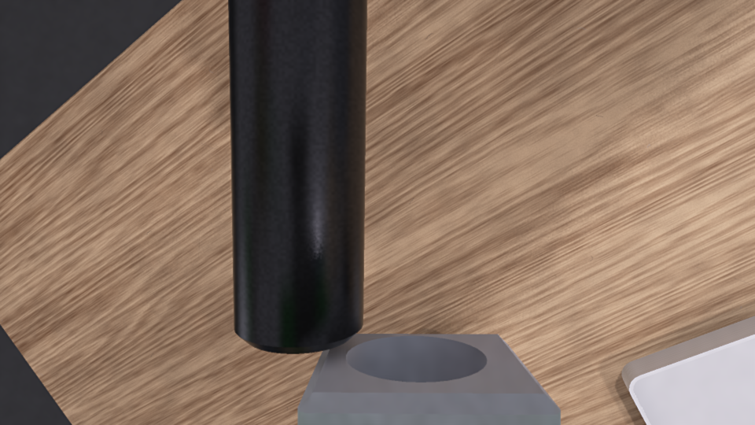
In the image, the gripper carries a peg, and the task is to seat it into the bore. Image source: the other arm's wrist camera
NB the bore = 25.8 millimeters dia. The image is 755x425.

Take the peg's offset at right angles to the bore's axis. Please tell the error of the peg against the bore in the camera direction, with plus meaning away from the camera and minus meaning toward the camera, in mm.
+6.3 mm
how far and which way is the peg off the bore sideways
21.9 mm left
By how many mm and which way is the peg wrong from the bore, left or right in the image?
21.9 mm left
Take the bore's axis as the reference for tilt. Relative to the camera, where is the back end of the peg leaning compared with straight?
Toward the camera
